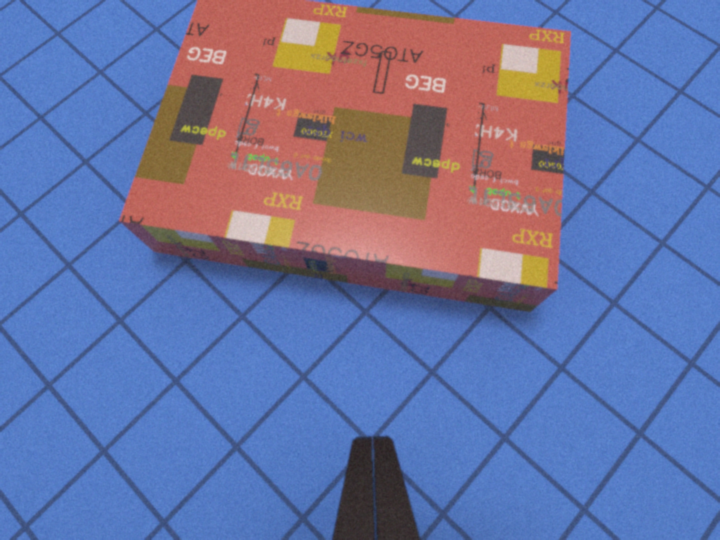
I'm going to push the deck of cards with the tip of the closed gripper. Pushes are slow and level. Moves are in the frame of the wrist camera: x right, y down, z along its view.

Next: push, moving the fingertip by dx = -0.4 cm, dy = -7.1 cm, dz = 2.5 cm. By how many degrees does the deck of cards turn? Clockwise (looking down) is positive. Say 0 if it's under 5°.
0
